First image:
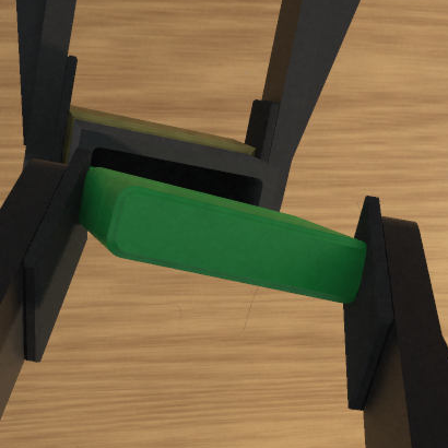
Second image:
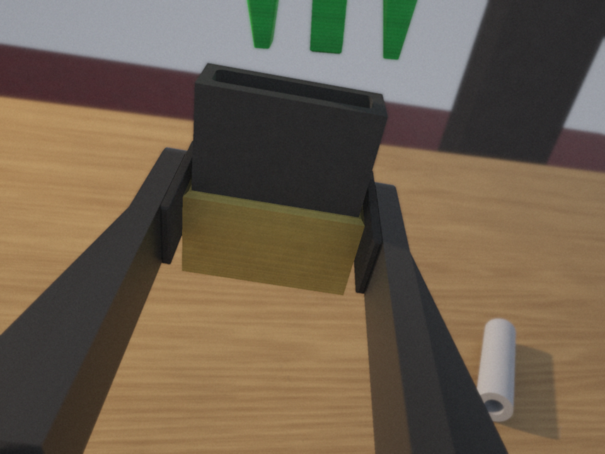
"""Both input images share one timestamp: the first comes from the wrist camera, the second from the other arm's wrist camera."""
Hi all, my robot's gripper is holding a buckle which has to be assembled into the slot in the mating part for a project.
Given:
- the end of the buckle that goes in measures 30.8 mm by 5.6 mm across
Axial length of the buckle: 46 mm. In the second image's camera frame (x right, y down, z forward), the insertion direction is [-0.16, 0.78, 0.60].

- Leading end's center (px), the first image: (154, 199)
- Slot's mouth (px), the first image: (178, 181)
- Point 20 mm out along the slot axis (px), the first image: (198, 199)
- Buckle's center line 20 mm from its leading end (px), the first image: (188, 217)
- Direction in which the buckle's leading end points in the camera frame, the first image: [-0.37, -0.23, 0.90]
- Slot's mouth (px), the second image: (294, 88)
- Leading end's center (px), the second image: (326, 49)
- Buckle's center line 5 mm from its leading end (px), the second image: (328, 22)
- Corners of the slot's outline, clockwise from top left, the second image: (217, 68), (371, 96), (374, 109), (210, 80)
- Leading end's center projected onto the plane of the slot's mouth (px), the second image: (319, 87)
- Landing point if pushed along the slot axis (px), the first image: (148, 192)

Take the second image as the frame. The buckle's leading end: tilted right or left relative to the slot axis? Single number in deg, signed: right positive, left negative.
7

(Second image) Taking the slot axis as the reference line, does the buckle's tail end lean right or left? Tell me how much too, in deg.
7° left

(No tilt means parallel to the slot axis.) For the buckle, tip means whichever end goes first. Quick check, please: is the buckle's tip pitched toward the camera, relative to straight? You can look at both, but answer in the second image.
No

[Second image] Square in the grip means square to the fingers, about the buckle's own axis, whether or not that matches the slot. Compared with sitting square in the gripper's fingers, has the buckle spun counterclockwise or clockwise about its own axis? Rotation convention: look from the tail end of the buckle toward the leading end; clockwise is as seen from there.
Clockwise

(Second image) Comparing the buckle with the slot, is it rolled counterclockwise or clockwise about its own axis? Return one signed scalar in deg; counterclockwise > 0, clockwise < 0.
-4

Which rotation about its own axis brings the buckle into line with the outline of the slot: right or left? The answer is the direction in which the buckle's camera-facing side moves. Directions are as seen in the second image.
Right

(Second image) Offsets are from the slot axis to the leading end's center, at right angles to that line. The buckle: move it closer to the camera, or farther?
Closer

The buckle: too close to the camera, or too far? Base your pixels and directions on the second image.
Too far
